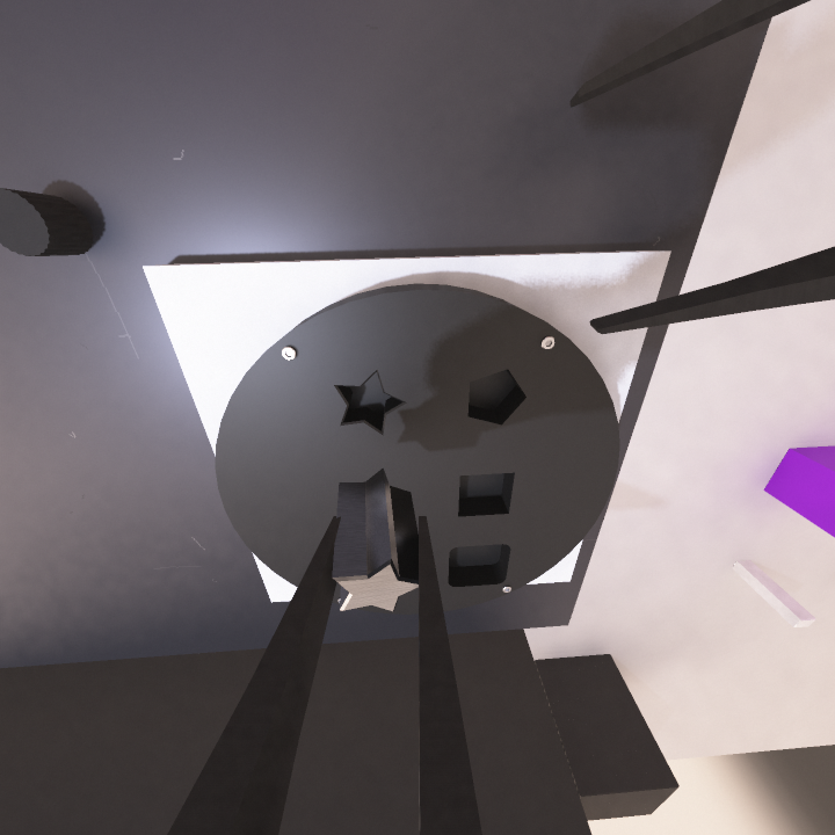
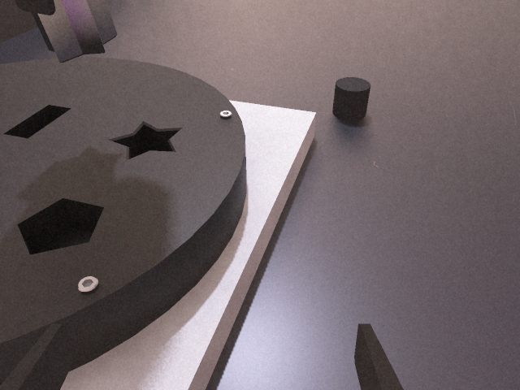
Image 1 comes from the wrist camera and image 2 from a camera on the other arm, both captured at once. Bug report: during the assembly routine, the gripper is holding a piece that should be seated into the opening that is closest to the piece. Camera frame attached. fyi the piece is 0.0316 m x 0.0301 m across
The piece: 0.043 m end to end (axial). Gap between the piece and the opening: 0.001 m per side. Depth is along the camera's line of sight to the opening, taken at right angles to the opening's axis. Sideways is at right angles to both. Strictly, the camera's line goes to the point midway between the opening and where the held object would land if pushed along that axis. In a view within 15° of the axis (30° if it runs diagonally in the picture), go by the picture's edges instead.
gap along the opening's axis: 46.4 mm
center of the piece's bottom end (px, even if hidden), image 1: (373, 494)
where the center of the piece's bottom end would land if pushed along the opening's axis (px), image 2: (107, 136)
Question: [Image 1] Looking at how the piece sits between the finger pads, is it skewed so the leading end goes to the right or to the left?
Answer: left
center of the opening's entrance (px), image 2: (147, 139)
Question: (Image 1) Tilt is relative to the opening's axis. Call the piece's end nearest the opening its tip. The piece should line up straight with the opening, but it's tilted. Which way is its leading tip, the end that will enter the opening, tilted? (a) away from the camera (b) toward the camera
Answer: b
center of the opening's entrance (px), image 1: (368, 404)
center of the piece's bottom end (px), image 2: (84, 48)
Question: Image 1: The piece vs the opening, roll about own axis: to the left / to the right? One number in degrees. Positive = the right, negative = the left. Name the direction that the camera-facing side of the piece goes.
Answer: +1
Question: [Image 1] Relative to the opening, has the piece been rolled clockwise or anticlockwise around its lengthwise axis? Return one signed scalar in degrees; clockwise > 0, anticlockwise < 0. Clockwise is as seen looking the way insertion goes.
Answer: +1
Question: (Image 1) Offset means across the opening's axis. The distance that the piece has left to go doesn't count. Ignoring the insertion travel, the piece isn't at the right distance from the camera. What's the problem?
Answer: It's too far from the camera.
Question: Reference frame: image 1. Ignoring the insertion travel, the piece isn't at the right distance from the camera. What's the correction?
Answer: Bring it closer to the camera.
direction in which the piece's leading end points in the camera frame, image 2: [0.12, 0.74, 0.66]
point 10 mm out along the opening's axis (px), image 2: (144, 122)
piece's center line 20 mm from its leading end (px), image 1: (374, 532)
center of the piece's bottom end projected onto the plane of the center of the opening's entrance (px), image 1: (378, 438)
